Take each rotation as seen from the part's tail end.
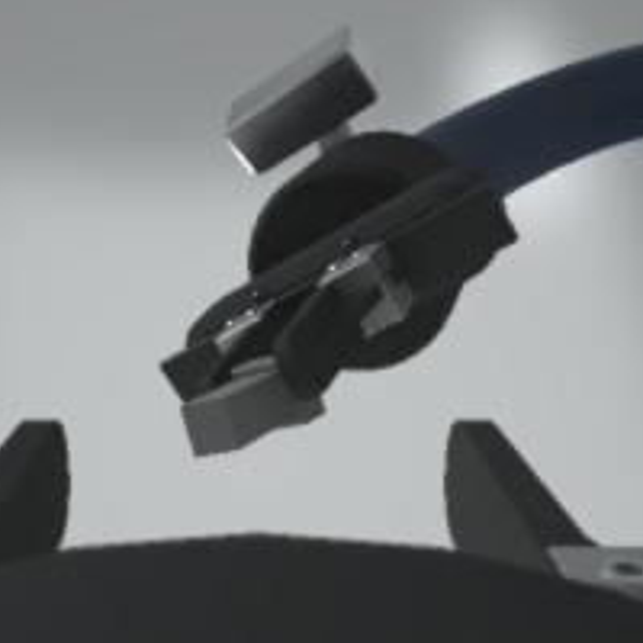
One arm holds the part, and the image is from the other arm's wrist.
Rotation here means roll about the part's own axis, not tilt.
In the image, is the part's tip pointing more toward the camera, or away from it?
toward

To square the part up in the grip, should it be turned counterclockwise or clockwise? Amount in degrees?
clockwise, 13°
